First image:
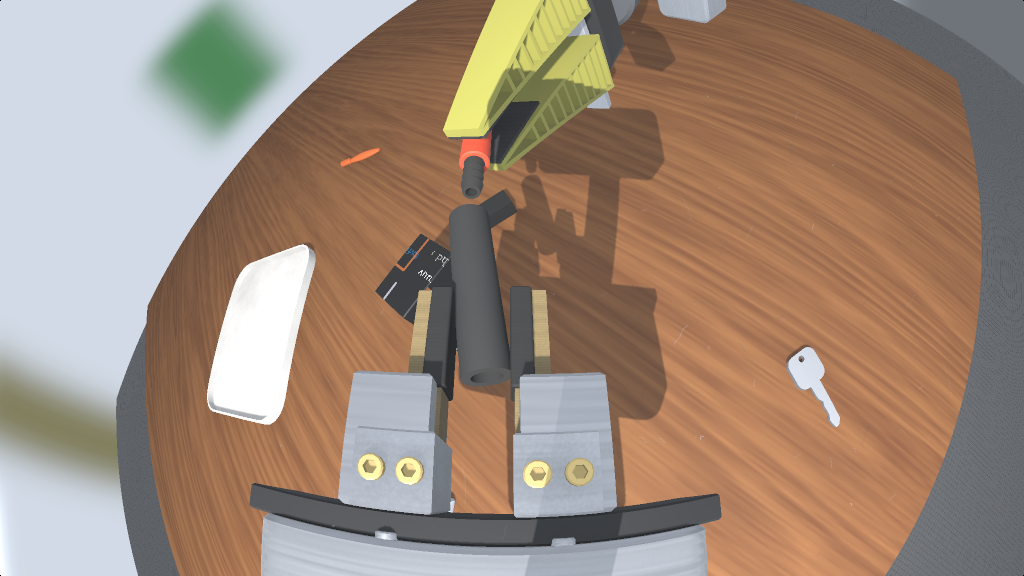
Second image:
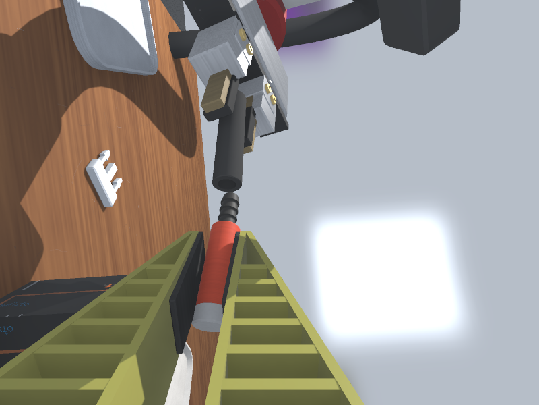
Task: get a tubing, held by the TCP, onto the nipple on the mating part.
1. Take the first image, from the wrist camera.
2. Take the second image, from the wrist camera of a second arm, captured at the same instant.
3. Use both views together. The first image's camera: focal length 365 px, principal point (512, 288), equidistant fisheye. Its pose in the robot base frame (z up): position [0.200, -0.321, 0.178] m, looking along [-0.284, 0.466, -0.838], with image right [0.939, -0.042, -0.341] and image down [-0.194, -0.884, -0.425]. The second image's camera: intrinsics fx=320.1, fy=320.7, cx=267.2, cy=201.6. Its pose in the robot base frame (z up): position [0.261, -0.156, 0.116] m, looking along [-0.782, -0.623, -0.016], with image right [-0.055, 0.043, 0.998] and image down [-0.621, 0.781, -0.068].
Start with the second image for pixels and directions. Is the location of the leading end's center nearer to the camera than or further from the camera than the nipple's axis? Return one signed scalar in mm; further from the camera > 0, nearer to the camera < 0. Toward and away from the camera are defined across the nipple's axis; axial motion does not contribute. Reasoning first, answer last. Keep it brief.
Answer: The second image: leading end at (227, 184), nipple at (231, 196)
The first image: leading end at (468, 217), nipple at (471, 192)
Let g be the gap along the axis, d the offset away from the second image's camera, and s the offset to the right in the second image
s ≈ -2.6 mm
In the second image it looks 5.0 mm out along the axis: 0.78 g - 0.62 d - 0.01 s = 5.0
In the first image it looks 8.2 mm out along the axis: 0.67 g + 0.51 d - 0.54 s = 8.2
Solving: g = 8.3 mm, d = 2.4 mm
Answer: +2.4
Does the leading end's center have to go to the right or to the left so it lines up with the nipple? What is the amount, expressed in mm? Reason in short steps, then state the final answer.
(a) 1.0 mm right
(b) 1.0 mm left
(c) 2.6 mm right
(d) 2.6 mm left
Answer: Leading end at (227, 184), nipple at (231, 196)
Gap along the axis ≈ 8.2 mm
Pushed straight on, it lands at (224, 199)
Its miss has a component of 6.3 px to the left
Scale that way ≈ 2.45 px/mm
Offset = 6.3 / 2.45 = 2.6 mm
Answer: c
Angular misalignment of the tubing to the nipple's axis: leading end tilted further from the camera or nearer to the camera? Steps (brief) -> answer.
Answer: Leading end at (227, 184)
30 mm back along its center line: (231, 132)
If it were straight, that would be at (235, 138)
The difference has a component of 5.4 px nearer to the camera
At about 1.59 px/mm, that's 5.4 / 1.59 = 3.4 mm
Its rear end leans asin(3.4 / 30) = 7° that way, so its leading end points further from the camera
Answer: further
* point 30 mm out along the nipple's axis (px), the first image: (464, 266)
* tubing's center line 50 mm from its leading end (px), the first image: (485, 367)
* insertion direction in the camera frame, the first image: [-0.01, -0.84, 0.55]
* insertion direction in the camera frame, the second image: [-0.06, 0.78, -0.62]
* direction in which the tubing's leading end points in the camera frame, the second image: [0.00, 0.86, -0.51]
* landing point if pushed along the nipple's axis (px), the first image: (470, 200)
